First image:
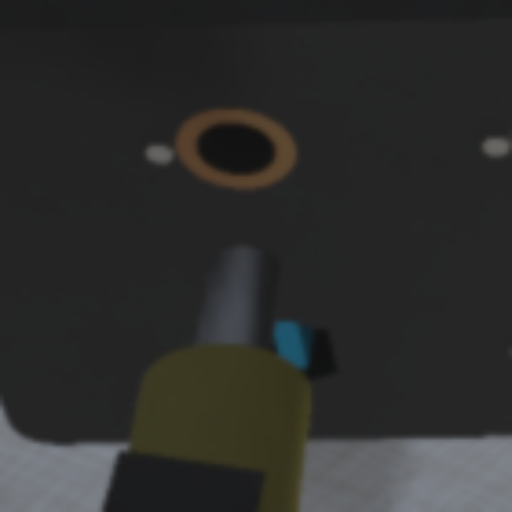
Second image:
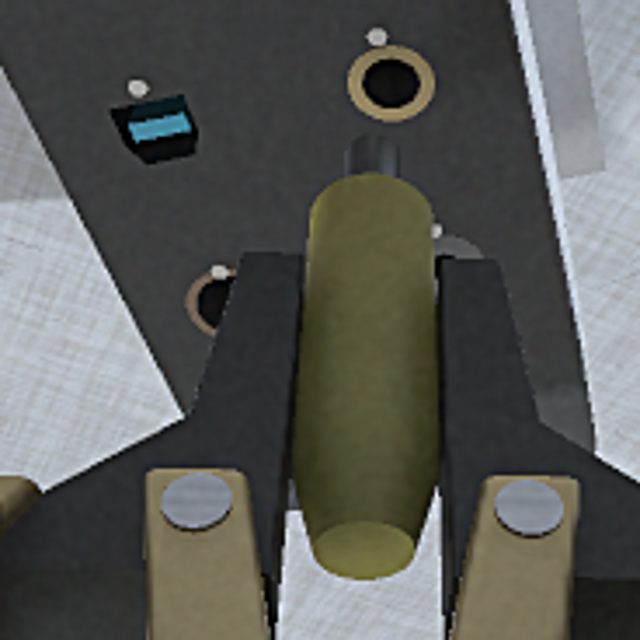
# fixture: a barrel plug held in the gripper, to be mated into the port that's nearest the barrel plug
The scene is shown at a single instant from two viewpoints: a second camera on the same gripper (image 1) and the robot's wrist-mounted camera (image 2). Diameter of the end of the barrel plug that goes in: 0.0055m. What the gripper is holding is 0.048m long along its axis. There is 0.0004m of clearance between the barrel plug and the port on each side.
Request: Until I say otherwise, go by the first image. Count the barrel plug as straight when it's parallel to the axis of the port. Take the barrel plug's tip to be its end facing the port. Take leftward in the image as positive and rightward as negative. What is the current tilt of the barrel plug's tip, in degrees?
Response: 3.4°
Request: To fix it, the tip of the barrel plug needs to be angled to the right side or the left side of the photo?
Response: It needs to be angled to the right side.
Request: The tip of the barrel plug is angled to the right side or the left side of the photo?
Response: It is angled to the left side.
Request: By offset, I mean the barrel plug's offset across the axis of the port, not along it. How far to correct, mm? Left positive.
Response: 2.7 mm
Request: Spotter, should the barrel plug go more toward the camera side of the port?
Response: Yes
